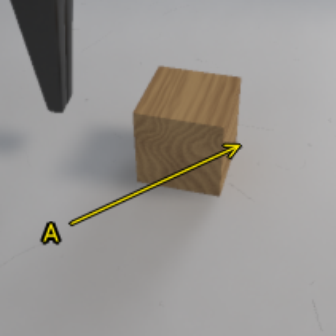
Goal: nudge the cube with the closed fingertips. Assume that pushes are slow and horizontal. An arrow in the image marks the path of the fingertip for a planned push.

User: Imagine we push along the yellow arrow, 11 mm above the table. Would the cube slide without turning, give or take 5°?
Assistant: No
